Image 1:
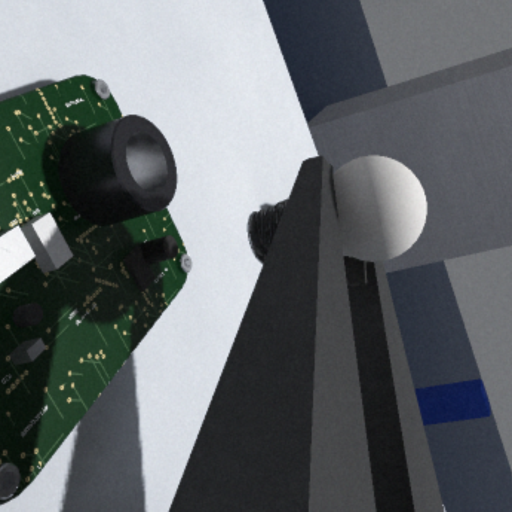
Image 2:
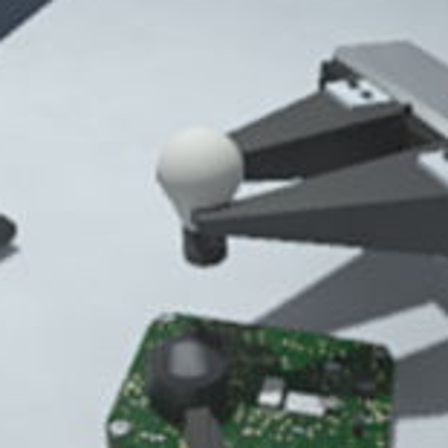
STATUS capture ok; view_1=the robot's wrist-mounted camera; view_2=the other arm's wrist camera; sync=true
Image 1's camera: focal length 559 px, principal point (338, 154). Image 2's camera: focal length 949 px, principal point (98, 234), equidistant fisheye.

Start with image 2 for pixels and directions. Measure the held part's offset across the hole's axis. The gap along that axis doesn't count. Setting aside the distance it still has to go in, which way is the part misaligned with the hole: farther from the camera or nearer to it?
Farther
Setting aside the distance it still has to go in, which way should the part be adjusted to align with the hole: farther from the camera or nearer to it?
Nearer
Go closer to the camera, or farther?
Closer.
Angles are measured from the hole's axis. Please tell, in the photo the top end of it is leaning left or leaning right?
left
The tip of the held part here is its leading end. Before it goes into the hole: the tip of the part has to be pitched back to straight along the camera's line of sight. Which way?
Away from the lens
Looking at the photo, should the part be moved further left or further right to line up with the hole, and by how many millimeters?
Further left, 4.6 mm
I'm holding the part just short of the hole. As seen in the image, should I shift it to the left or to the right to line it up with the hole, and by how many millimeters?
To the left, 4.6 mm
